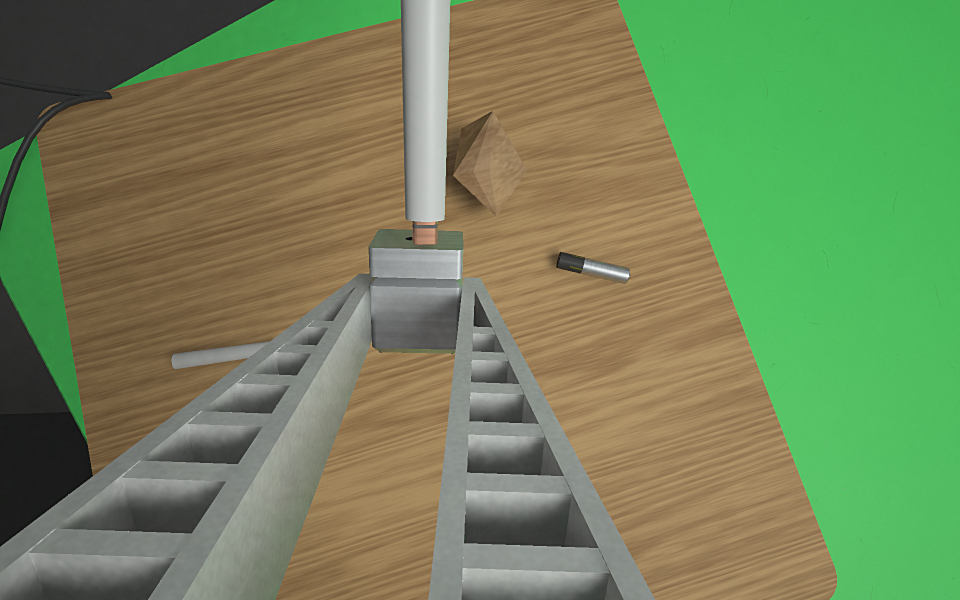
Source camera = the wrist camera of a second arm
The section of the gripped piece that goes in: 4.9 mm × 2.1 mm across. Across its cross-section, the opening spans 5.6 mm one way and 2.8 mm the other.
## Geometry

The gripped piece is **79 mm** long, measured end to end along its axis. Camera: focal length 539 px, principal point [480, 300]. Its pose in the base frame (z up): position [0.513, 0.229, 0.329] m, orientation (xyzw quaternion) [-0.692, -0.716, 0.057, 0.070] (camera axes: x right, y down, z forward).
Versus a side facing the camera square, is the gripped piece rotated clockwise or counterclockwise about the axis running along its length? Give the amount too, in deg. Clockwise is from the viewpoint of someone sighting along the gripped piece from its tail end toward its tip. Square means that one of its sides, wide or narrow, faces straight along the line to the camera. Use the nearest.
4° counterclockwise
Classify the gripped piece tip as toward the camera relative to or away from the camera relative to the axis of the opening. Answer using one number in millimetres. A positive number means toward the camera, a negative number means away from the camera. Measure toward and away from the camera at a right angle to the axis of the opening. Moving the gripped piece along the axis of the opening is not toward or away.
6.1
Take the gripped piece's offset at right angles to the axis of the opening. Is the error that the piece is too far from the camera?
No
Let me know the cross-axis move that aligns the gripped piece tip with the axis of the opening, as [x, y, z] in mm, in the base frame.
[-3.1, -1.9, -5.1]
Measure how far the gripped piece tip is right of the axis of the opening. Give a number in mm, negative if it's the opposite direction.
1.3
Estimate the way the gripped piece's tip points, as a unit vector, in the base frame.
[0.86, 0.00, -0.52]
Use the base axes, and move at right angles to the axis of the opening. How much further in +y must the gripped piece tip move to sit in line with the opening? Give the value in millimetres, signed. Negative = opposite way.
-1.9
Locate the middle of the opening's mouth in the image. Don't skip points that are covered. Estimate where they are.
[418, 238]
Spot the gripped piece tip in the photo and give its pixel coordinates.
[425, 243]
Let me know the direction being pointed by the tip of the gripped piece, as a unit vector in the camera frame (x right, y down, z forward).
[-0.04, 0.93, 0.35]
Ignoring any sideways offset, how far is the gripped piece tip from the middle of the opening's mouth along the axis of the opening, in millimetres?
0.7 mm
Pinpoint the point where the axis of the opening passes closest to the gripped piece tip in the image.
[418, 235]
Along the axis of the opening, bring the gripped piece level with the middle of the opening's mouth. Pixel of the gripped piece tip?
[425, 246]
